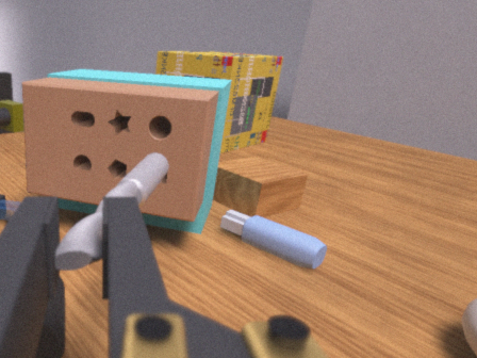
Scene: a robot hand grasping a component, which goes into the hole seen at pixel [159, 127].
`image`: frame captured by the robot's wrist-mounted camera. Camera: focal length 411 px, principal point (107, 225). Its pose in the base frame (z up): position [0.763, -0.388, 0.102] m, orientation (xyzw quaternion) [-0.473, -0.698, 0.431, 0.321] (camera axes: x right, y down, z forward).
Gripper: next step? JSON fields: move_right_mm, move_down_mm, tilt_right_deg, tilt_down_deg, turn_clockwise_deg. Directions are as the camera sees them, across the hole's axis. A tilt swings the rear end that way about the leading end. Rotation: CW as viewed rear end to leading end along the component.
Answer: {"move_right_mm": -8.0, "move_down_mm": -7.1, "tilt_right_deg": -1, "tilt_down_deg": 0, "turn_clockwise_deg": 0}
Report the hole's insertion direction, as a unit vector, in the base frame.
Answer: [-1.00, 0.00, 0.00]
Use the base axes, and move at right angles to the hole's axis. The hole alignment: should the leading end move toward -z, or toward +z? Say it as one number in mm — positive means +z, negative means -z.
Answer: 6.7
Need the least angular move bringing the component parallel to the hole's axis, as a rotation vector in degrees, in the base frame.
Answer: [0, 0, -1]
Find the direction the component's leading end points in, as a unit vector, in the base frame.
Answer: [-1.00, -0.01, 0.00]
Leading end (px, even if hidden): (156, 165)
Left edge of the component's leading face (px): (145, 164)
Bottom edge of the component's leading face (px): (155, 175)
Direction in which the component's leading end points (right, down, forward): [0.33, -0.39, 0.86]
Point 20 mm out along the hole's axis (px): (148, 136)
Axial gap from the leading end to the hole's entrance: 37.7 mm
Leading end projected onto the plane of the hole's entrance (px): (176, 144)
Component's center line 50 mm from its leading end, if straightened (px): (112, 211)
